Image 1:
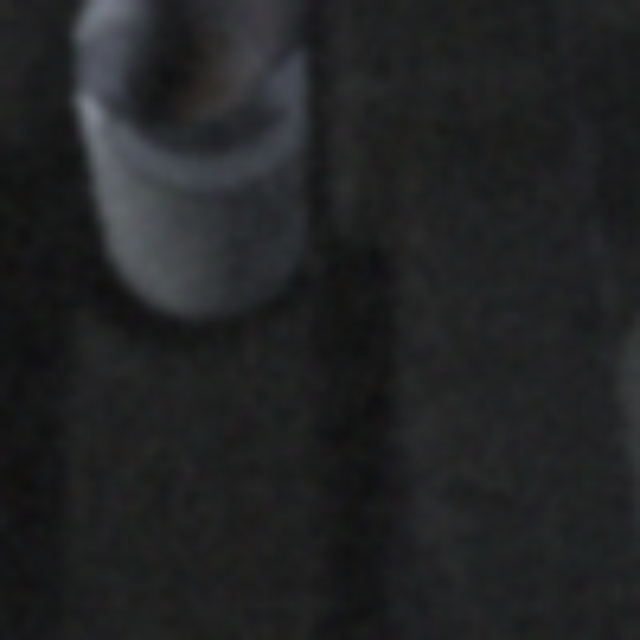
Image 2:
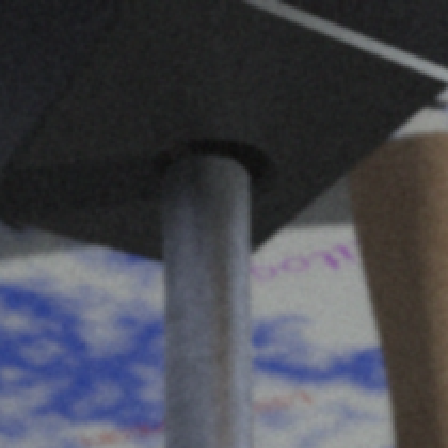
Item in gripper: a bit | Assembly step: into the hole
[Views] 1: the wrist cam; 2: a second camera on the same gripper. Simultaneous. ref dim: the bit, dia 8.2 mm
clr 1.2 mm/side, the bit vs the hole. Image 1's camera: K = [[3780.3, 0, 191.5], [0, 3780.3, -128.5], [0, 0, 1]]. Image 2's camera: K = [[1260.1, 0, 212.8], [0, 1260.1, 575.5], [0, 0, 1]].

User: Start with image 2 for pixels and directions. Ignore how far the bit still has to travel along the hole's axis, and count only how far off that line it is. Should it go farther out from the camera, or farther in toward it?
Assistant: Farther out from the camera, 0.8 mm.
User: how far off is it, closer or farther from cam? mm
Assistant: closer, 0.8 mm
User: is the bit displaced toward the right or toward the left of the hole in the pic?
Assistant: toward the left
